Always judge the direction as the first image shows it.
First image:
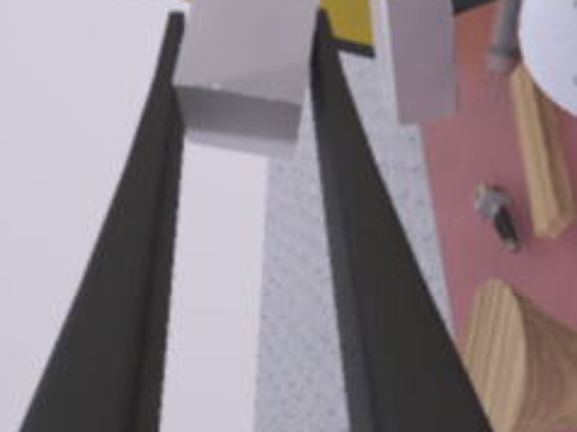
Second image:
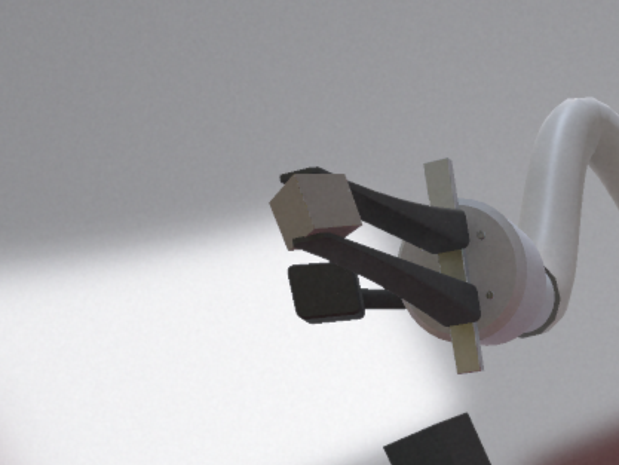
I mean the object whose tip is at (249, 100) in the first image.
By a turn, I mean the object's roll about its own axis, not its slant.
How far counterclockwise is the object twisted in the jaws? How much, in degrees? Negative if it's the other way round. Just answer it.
-10.8
